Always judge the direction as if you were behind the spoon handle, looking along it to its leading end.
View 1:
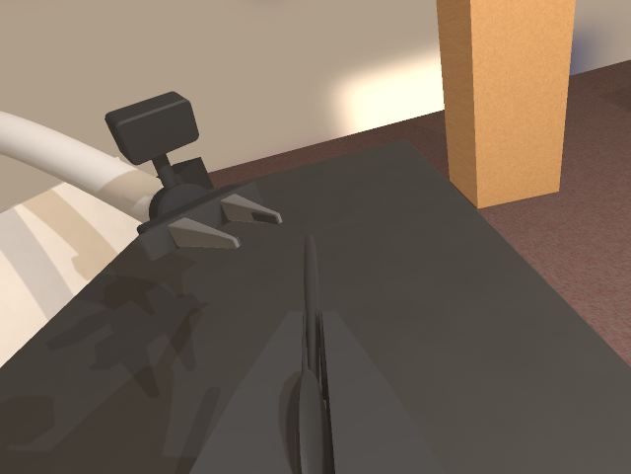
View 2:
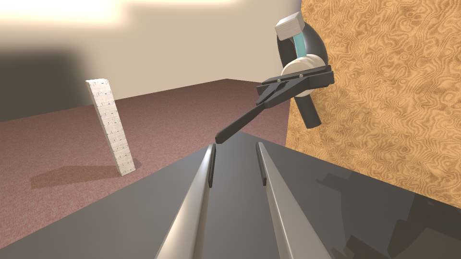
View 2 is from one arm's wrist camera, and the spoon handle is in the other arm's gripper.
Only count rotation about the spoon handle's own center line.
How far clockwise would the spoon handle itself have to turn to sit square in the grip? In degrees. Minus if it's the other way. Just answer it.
+16
